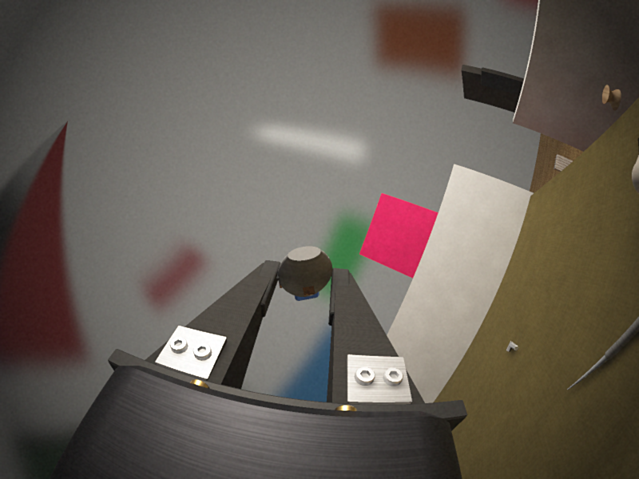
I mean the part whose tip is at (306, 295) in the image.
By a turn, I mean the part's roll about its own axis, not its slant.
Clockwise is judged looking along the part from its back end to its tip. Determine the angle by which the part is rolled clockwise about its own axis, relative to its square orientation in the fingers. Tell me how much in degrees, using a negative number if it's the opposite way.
-18
